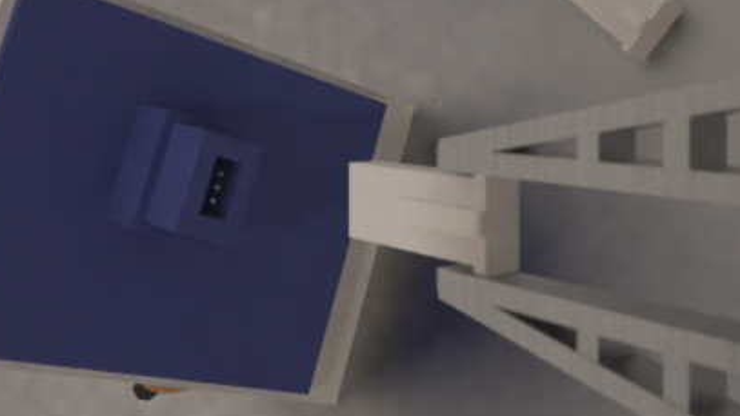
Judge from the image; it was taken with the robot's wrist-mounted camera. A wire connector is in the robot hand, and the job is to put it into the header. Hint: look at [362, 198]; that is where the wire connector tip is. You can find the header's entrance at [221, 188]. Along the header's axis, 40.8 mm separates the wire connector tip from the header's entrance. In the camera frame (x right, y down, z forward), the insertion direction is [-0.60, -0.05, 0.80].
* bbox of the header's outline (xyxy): [199, 155, 241, 221]
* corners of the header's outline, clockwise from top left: [216, 155], [241, 162], [225, 221], [199, 215]
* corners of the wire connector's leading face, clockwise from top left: [348, 162], [376, 160], [376, 233], [348, 236]
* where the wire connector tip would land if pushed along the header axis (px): [228, 164]
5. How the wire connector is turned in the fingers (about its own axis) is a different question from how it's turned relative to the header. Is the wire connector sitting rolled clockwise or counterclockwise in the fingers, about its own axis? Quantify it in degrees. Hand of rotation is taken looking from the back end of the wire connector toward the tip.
0°
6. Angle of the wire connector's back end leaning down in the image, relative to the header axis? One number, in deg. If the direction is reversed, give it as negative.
-3
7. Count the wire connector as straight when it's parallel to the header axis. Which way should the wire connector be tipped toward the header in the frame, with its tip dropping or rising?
rising
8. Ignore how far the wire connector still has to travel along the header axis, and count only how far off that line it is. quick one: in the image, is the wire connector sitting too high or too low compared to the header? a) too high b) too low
a
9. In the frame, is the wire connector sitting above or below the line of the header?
Above
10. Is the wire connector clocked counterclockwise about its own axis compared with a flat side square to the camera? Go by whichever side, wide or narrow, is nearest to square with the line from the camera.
yes
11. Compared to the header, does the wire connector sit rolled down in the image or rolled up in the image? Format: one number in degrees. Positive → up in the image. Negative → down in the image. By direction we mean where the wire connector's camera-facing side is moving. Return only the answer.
-17
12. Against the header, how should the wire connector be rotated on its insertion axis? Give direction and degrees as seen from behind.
Clockwise 17°
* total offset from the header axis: 0.005 m
